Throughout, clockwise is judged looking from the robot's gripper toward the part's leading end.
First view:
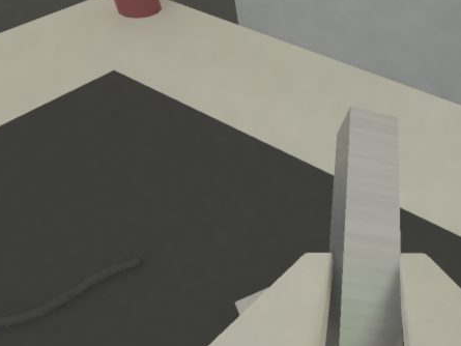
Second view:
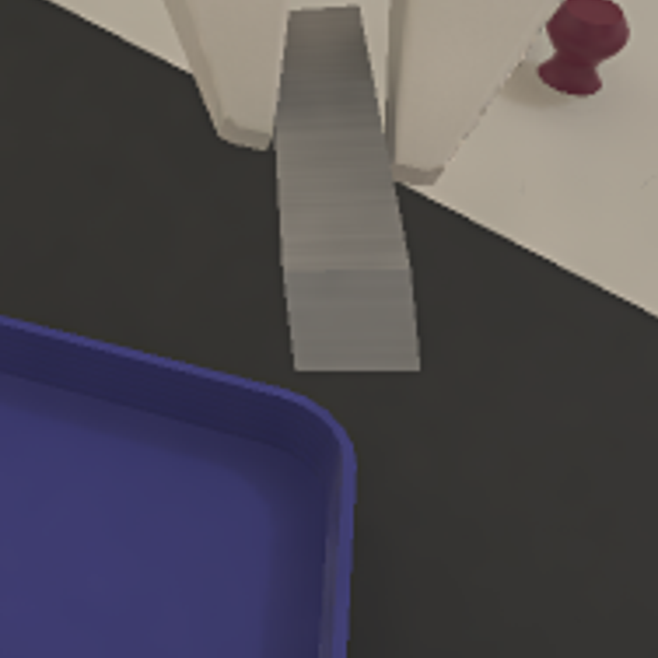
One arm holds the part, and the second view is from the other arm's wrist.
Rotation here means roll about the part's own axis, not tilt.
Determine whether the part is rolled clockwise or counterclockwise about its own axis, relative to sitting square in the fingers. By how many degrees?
20° clockwise
